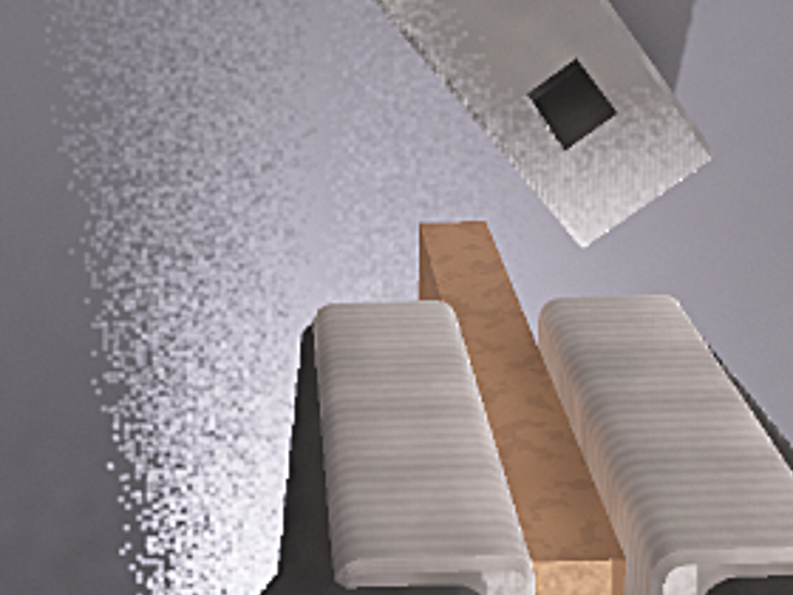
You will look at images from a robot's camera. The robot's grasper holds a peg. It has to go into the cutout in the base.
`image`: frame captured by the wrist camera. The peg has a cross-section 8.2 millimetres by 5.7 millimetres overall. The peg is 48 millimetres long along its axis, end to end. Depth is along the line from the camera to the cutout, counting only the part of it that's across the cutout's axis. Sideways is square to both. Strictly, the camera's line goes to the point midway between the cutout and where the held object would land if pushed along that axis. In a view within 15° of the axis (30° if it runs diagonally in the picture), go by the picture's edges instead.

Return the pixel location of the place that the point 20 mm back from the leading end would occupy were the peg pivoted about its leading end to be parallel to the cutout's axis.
(532,433)
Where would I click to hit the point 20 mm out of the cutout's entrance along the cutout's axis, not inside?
(649,218)
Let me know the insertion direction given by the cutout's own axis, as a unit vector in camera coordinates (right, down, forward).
[-0.20, -0.55, 0.81]
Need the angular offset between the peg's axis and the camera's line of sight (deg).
25
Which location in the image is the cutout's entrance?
(570,105)
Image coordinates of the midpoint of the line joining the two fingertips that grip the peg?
(493,401)
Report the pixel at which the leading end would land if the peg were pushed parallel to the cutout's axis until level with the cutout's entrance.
(371,102)
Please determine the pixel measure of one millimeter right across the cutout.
9.7
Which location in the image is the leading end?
(451,266)
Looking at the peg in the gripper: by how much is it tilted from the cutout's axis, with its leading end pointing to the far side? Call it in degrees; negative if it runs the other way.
19
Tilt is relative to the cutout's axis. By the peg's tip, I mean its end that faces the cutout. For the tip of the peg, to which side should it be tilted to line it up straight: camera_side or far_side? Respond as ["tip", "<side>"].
["tip", "camera_side"]
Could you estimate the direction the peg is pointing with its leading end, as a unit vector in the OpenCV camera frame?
[-0.02, -0.32, 0.95]
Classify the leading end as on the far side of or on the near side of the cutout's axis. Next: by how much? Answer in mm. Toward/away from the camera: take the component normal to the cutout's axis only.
13 mm to the near side
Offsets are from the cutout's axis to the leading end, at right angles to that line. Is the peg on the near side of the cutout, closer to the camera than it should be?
Yes
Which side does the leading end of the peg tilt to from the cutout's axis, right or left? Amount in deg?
1 degree right
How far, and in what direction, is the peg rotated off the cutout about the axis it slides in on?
37 degrees clockwise
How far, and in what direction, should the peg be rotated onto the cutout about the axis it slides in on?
37 degrees counterclockwise
